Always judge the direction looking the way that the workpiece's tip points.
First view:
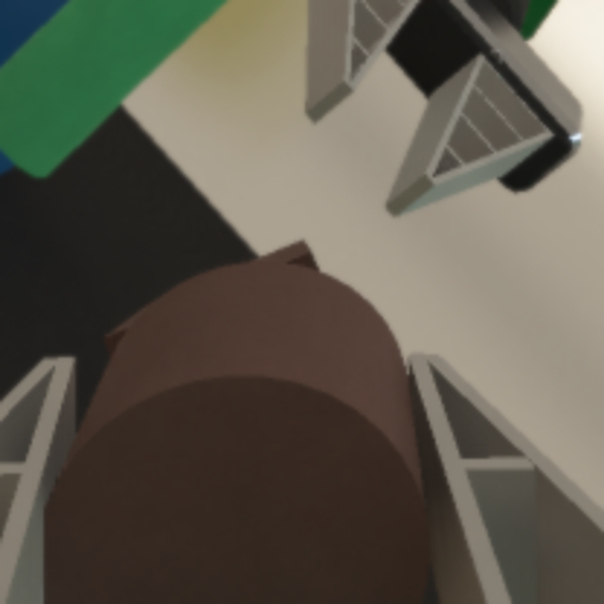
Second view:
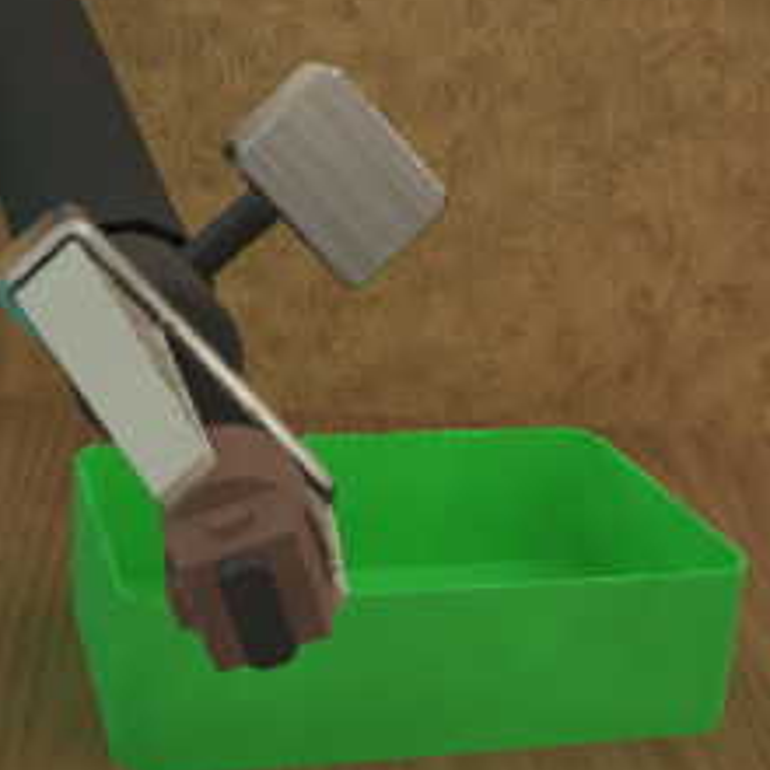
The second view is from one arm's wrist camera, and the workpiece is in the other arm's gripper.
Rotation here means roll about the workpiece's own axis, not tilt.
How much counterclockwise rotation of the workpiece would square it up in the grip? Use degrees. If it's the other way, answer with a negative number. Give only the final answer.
-23
